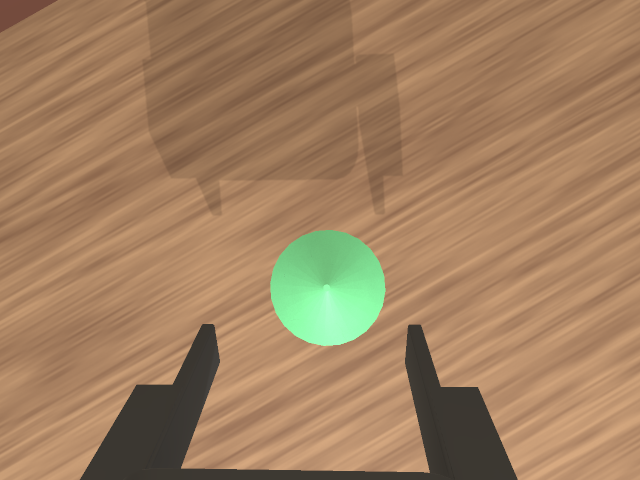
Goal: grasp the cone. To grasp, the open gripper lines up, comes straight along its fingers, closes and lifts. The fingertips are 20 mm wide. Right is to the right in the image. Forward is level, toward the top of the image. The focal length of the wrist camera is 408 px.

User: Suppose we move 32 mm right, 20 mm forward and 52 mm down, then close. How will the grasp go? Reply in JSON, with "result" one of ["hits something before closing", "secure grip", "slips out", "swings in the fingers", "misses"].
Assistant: {"result": "hits something before closing"}

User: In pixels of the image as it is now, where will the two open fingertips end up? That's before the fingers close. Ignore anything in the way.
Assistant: (305, 290) and (449, 290)
